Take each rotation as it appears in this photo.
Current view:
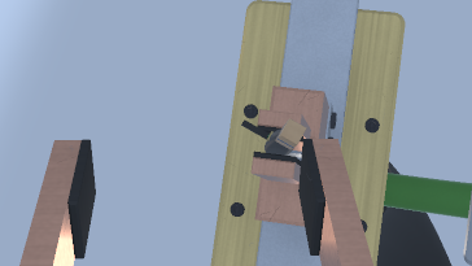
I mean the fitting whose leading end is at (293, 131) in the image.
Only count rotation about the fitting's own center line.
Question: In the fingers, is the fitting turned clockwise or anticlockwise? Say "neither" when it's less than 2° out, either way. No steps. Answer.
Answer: clockwise
